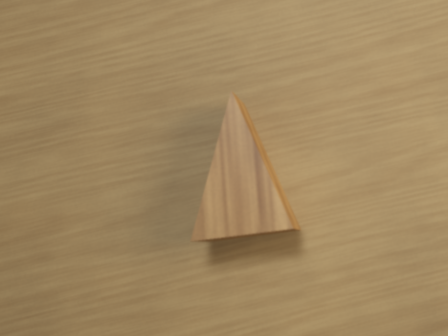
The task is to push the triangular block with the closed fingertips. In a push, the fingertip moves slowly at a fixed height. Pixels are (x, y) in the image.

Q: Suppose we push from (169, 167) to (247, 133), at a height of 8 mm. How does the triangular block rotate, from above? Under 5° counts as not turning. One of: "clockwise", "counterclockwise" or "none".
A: clockwise
